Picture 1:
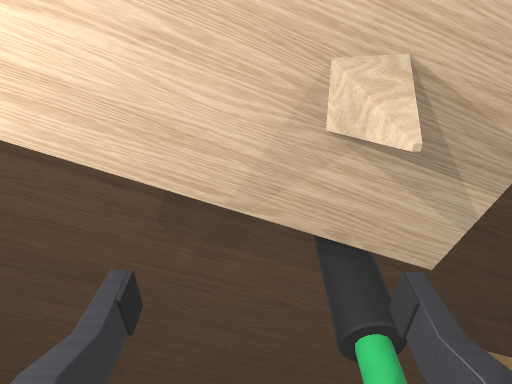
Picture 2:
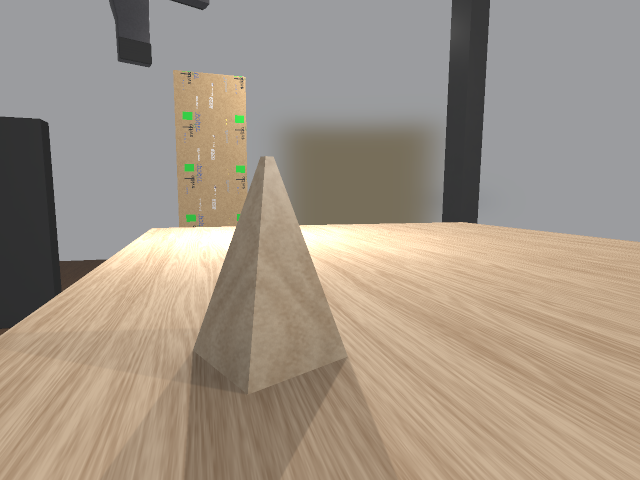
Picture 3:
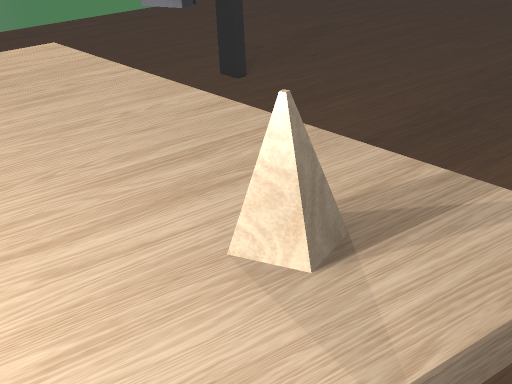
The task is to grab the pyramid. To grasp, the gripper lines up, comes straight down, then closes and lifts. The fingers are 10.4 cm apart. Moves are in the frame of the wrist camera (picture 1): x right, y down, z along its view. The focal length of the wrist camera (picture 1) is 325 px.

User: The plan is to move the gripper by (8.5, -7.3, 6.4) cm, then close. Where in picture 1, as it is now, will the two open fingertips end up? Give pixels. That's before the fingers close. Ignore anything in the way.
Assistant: (317, 136) and (490, 137)

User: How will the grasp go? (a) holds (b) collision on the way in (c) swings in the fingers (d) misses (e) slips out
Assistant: a
